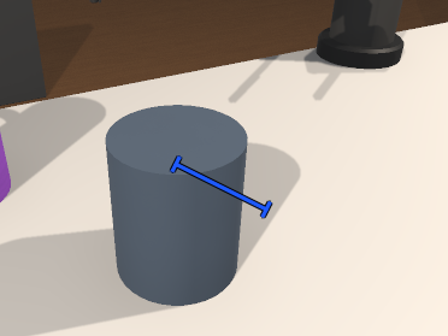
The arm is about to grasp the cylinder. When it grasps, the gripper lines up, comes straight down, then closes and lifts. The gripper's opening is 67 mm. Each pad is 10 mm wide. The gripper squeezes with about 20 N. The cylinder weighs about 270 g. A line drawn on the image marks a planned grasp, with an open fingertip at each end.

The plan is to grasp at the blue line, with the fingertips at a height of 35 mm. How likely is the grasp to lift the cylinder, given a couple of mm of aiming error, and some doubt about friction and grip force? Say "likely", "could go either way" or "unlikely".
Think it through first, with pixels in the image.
Open fingertips: (175, 164) and (266, 209)
Way in: clear.
The fingers overlap it by 46 mm from their tips.
They only catch its edge, so the first finger pushes it aside.
Answer: unlikely
